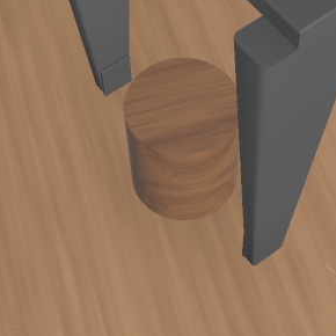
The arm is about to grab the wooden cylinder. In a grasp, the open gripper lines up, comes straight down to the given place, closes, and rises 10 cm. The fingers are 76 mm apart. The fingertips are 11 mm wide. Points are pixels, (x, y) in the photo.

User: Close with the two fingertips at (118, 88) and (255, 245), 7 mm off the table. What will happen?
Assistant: It's held firmly, and lifts cleanly.
